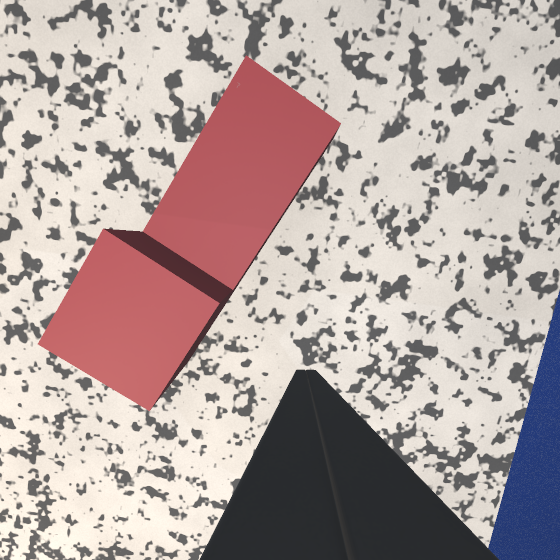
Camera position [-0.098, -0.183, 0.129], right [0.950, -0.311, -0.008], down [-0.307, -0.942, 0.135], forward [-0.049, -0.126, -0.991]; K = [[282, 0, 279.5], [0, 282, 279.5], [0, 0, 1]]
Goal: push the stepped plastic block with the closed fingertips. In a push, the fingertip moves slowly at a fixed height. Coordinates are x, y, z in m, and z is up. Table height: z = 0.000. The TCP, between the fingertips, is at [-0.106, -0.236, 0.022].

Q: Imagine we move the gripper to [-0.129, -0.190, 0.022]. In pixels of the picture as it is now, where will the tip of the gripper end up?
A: [211, 286]

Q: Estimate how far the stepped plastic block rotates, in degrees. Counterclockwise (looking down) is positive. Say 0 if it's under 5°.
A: 0

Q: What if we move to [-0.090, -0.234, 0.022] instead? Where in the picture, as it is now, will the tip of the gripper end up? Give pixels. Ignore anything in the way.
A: [343, 359]
